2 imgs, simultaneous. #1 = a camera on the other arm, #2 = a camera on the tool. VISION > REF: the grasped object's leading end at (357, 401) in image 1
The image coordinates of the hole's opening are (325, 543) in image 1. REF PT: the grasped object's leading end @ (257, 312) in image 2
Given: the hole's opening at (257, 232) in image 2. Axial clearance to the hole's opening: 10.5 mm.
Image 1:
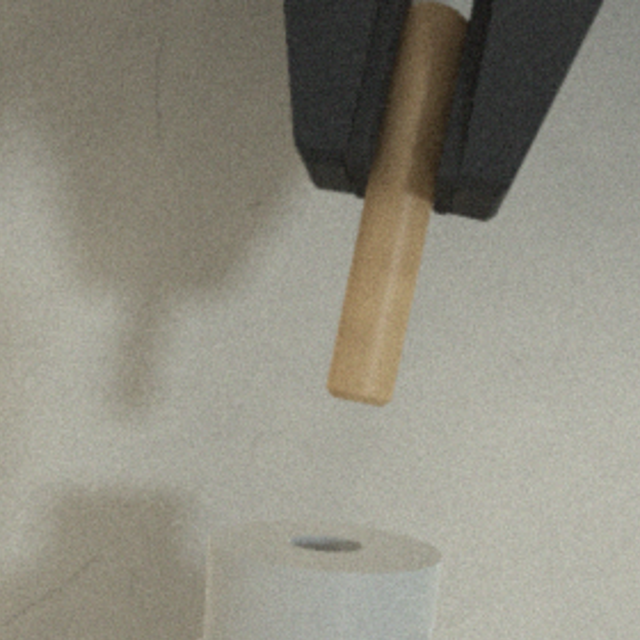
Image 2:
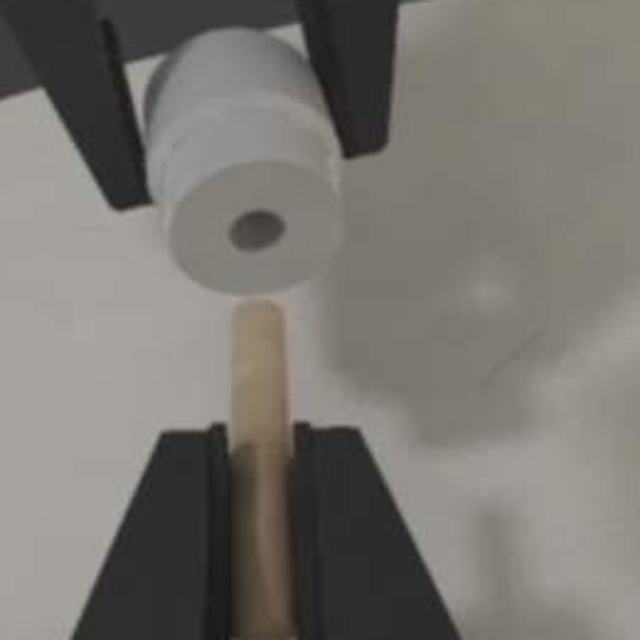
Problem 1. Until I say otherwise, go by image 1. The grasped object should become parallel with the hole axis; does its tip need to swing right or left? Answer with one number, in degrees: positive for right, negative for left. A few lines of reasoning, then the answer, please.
Tip at (357, 401)
30 mm back along its center line: (436, 19)
If it were straight, that would be at (388, 9)
The difference has a component of 48.9 px right
At about 13.96 px/mm, that's 48.9 / 13.96 = 3.5 mm
Its tail end leans asin(3.5 / 30) = 7° that way, so its tip points left
Final answer: 7
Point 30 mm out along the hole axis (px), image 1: (359, 136)
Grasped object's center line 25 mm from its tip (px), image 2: (262, 569)
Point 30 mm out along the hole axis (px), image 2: (309, 494)
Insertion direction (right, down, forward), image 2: [-0.13, -0.80, 0.58]
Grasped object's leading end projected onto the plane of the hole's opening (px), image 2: (243, 235)
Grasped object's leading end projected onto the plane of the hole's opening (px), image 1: (344, 544)
